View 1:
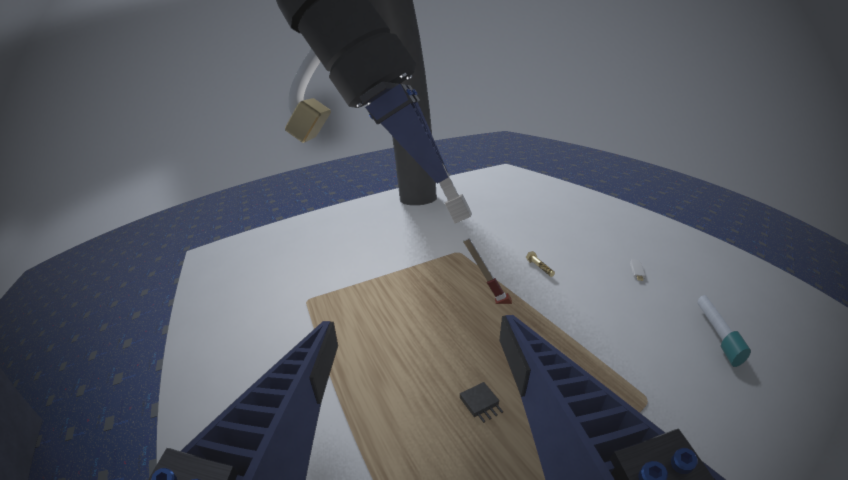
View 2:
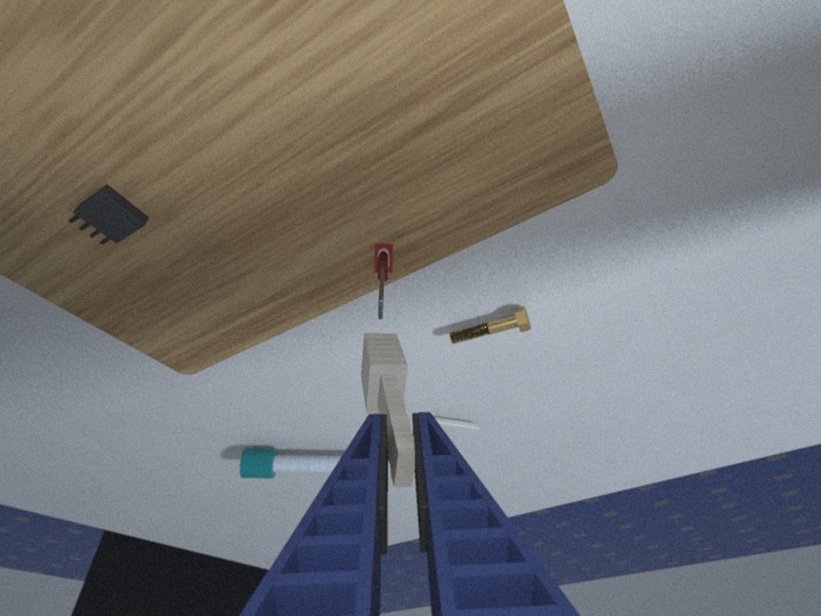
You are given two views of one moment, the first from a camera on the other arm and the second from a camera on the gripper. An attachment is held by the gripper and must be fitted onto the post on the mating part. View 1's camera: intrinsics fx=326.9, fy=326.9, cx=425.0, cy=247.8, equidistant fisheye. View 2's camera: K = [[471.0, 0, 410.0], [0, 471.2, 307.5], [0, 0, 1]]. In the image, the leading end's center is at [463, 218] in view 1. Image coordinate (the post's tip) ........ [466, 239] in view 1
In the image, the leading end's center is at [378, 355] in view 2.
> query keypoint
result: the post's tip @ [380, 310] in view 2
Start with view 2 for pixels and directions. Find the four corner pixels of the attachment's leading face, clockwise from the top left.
[363, 332], [397, 332], [392, 377], [360, 377]
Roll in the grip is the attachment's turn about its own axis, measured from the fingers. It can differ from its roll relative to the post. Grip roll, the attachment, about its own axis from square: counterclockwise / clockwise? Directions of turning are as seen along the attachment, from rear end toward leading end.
clockwise
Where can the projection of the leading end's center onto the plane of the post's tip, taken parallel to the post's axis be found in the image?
[380, 332]
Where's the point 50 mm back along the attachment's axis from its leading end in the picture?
[404, 463]
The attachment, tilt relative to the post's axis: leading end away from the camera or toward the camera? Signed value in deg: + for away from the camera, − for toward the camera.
-3.1
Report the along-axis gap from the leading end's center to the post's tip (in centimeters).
1.90 cm
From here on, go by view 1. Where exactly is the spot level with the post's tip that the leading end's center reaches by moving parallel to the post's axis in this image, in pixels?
[473, 235]
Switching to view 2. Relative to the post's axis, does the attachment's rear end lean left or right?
right
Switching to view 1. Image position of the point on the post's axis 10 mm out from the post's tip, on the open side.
[460, 230]
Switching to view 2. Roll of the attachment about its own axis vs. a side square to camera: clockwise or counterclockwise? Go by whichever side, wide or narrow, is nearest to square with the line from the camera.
clockwise
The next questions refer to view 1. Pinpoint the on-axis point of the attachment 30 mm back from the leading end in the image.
[448, 188]
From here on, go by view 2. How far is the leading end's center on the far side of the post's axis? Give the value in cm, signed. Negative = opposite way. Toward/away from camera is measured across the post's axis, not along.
0.83
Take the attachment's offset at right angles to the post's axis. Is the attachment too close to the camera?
No.
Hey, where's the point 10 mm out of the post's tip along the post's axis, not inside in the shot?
[379, 320]
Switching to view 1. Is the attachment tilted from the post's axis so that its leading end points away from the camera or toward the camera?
toward
